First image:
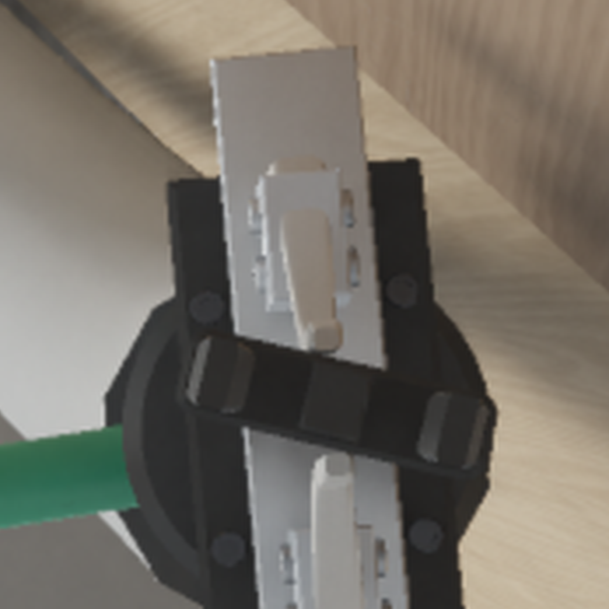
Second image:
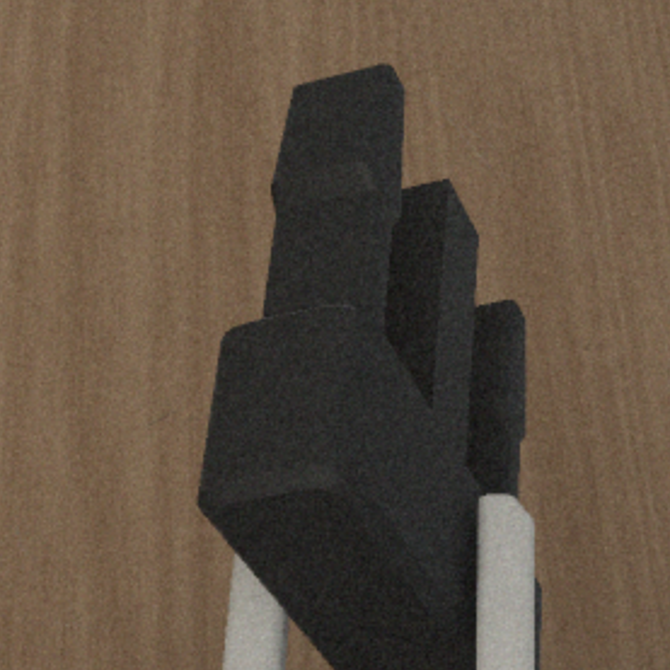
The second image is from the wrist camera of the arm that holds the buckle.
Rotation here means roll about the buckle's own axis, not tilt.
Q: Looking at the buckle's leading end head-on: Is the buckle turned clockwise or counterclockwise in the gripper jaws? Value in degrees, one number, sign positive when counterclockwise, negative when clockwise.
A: -18
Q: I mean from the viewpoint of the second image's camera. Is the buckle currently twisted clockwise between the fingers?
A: no
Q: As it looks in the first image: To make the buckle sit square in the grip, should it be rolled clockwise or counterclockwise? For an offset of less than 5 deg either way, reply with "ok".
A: counterclockwise
